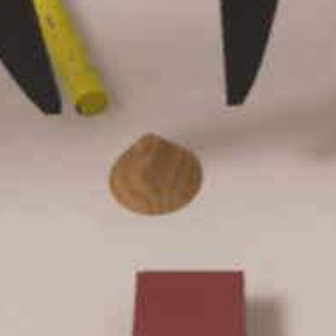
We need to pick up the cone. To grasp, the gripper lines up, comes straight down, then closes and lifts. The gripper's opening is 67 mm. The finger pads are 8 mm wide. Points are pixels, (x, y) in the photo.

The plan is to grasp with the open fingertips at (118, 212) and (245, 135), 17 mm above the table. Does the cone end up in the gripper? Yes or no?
No
